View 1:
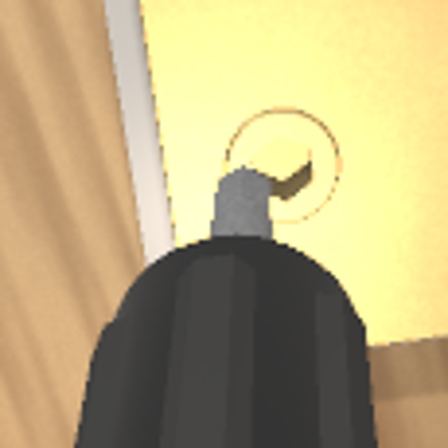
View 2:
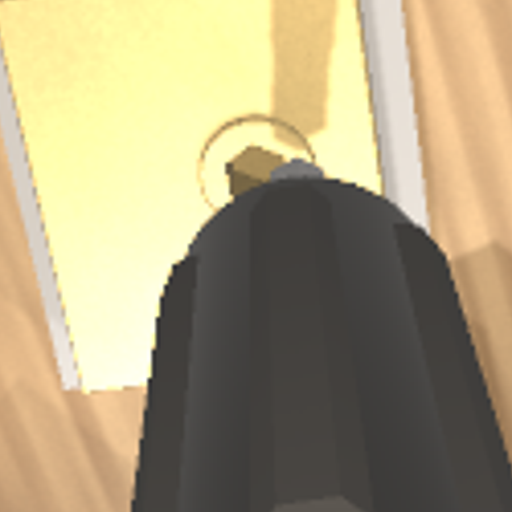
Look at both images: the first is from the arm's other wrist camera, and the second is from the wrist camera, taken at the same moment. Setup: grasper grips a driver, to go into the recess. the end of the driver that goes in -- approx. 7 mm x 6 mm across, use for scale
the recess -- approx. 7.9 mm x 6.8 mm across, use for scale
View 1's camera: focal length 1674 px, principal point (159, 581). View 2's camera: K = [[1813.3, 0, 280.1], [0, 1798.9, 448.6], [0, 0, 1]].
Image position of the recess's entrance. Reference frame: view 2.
(257, 176)

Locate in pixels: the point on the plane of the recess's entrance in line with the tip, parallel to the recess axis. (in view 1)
(242, 178)

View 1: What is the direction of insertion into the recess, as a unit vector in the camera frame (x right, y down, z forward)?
[0.02, -0.50, 0.87]

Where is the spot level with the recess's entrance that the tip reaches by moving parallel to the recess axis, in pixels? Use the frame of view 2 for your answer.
(298, 166)

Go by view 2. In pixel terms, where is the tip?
(298, 185)

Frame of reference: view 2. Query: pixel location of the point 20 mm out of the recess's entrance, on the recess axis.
(250, 247)

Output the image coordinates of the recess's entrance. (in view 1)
(282, 168)

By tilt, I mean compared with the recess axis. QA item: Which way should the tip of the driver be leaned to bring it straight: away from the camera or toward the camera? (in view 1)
The tip should be leaned 5° away from the camera.

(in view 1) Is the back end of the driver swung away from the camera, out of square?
Yes

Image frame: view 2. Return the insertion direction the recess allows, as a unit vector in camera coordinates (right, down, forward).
[0.02, -0.50, 0.87]

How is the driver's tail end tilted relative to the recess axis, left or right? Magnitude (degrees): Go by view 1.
left, 3°

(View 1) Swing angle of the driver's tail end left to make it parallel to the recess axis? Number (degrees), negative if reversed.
-3

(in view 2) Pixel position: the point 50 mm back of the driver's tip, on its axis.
(312, 352)

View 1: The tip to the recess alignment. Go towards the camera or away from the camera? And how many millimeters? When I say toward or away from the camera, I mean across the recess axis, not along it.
towards, 0.5 mm

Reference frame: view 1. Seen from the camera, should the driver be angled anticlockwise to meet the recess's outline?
Yes

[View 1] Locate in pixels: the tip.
(243, 193)

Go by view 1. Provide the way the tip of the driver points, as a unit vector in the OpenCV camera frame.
[0.06, -0.58, 0.81]

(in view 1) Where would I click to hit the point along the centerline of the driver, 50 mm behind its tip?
(233, 418)

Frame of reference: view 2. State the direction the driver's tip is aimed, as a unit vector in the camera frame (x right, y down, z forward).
[-0.02, -0.42, 0.91]
